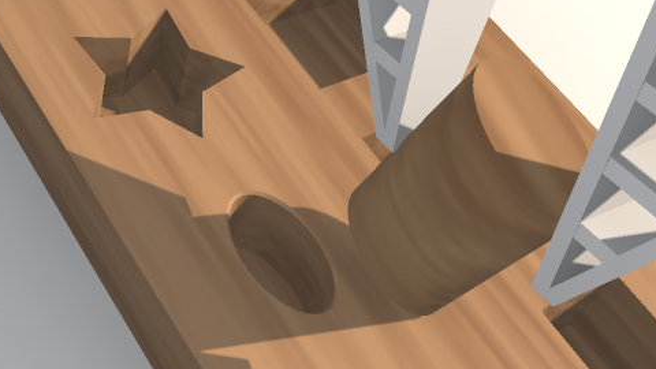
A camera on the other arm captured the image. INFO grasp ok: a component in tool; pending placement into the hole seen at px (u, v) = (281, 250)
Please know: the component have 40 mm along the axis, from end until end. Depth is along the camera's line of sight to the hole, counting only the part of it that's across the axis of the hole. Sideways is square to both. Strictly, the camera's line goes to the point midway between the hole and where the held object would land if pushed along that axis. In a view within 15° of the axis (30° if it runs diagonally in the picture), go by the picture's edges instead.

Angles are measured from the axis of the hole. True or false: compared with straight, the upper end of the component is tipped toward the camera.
True
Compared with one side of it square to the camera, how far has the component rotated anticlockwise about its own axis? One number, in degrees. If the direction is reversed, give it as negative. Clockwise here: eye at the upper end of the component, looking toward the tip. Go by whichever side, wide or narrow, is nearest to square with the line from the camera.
-13
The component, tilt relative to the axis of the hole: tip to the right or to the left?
left
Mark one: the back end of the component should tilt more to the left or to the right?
left
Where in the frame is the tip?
(394,249)
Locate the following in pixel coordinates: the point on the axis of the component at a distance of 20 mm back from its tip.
(456,199)
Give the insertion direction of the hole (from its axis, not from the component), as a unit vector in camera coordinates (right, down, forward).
[-0.08, 0.56, 0.82]
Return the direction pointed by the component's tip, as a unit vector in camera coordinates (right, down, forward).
[-0.15, 0.34, 0.93]
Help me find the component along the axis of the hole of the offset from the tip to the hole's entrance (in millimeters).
4
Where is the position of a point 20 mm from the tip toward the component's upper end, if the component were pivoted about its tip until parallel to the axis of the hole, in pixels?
(441,167)
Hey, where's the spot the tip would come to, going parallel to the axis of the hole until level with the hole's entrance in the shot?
(386,263)
